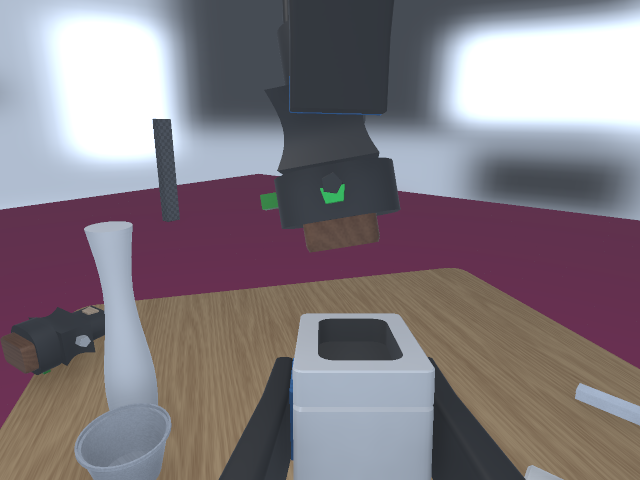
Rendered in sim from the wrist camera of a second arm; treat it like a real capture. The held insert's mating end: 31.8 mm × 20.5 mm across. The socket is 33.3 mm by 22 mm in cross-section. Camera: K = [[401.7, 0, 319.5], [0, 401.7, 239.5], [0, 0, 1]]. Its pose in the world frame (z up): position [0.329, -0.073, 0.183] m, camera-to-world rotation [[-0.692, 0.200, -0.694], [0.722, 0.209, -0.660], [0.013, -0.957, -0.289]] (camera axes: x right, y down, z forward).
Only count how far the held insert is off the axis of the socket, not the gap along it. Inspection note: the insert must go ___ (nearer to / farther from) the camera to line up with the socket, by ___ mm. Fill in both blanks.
Nearer to, 10 mm

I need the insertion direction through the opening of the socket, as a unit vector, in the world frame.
[0.12, 0.13, -0.98]

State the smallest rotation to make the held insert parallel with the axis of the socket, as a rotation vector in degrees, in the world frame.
[-11, -2, -2]

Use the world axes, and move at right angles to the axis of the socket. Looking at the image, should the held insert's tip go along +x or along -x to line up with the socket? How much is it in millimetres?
+x, 6 mm

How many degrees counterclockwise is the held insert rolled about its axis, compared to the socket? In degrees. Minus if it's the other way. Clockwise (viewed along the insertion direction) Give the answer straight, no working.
-6

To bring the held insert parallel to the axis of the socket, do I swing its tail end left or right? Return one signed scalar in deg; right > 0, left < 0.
+10

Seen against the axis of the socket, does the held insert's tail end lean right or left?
Left

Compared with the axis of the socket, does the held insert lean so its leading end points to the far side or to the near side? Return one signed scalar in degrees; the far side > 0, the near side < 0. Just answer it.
-6

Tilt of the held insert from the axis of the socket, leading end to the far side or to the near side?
Near side

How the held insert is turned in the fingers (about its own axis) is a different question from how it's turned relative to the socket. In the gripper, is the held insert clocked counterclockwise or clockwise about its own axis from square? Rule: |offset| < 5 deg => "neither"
Clockwise

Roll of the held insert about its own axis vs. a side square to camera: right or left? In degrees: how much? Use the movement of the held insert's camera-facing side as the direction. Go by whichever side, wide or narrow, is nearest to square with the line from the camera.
Left, 3 deg
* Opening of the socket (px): [356, 336]
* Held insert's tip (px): [345, 245]
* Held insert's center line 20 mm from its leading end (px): [335, 180]
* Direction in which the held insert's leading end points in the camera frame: [0.16, 0.99, 0.01]
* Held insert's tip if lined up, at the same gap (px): [357, 250]
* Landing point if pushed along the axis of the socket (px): [345, 325]
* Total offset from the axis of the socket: 11 mm
